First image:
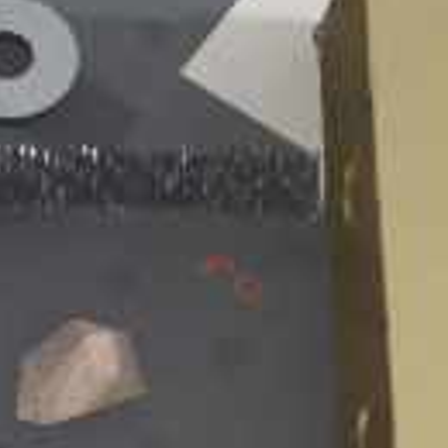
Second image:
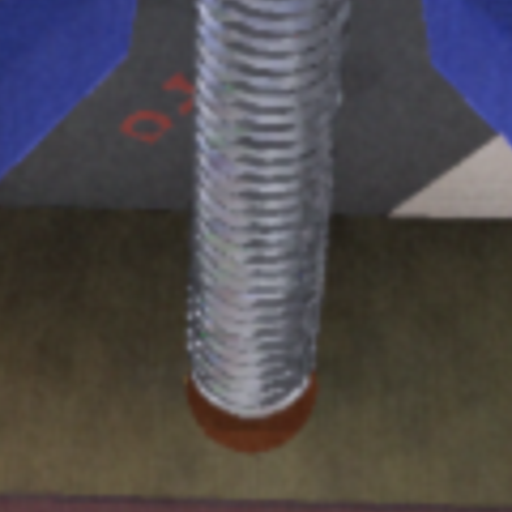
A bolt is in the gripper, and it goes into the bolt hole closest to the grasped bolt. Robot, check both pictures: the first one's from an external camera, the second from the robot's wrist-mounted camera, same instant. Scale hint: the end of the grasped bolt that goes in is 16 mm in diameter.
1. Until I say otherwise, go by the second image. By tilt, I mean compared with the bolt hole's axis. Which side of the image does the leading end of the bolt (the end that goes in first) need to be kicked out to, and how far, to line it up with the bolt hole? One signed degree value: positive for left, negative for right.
-2°
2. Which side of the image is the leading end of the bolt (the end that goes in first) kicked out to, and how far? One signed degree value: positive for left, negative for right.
2°
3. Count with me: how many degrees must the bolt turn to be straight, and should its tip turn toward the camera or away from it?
7 degrees, away from the camera.
